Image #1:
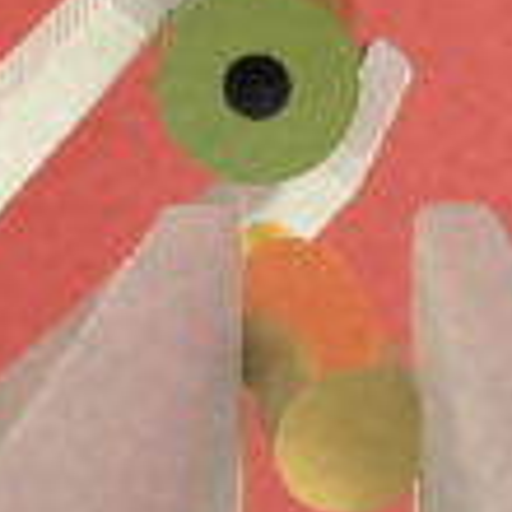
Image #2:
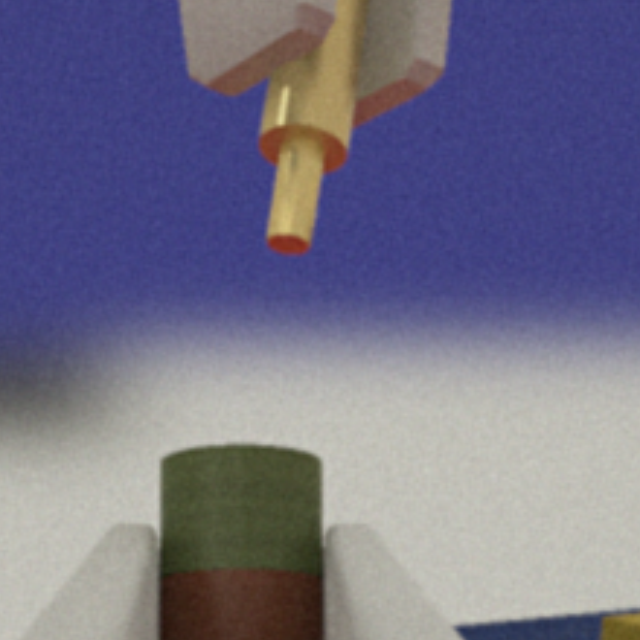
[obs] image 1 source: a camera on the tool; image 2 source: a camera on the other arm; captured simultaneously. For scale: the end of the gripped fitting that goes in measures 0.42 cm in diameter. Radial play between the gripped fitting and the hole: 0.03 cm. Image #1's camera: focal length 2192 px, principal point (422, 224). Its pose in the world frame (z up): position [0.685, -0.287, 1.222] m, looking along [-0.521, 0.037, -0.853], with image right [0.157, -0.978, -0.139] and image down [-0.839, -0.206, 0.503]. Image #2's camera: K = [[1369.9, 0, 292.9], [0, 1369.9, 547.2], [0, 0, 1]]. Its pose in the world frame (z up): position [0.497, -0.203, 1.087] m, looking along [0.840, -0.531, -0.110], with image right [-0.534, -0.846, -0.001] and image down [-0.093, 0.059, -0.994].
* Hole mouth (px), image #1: (257, 86)
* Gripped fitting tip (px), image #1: (263, 249)
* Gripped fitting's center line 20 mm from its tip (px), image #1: (317, 364)
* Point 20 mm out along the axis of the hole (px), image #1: (248, 164)
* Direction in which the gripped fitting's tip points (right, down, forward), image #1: [-0.22, -0.32, 0.92]
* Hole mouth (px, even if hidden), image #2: (241, 463)
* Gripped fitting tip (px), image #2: (288, 244)
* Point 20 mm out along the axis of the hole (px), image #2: (240, 260)
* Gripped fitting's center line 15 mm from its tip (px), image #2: (309, 105)
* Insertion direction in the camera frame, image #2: [0.01, 0.99, -0.17]
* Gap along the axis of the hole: 20.0 mm
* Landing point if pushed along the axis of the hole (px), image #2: (290, 453)
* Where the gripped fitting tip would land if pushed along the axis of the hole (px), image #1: (270, 162)
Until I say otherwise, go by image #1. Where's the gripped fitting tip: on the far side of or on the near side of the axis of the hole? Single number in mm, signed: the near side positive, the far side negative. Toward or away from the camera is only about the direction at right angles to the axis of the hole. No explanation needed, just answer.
-5.7
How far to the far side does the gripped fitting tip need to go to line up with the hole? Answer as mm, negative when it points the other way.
-5.7
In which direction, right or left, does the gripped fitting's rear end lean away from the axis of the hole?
Right
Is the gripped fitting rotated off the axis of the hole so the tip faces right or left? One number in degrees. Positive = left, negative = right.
10
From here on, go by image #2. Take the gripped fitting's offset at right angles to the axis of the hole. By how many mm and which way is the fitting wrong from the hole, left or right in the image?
4.5 mm right
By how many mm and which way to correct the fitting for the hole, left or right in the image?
4.5 mm left
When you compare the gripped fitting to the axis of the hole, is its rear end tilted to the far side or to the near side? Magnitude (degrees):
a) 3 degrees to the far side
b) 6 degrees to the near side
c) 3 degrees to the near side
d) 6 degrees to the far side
d
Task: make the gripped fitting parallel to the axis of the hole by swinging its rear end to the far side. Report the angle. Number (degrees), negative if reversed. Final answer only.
-6
